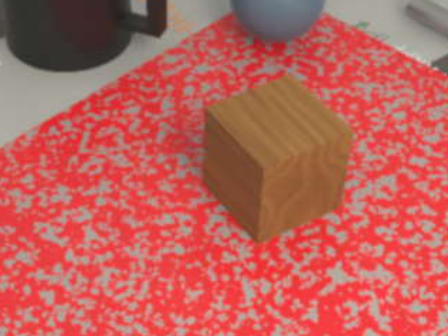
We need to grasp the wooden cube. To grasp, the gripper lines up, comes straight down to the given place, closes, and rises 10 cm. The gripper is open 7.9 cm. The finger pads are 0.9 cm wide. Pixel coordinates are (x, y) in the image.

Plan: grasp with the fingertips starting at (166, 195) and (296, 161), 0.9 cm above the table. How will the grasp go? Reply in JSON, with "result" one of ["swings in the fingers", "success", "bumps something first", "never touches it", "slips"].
{"result": "bumps something first"}
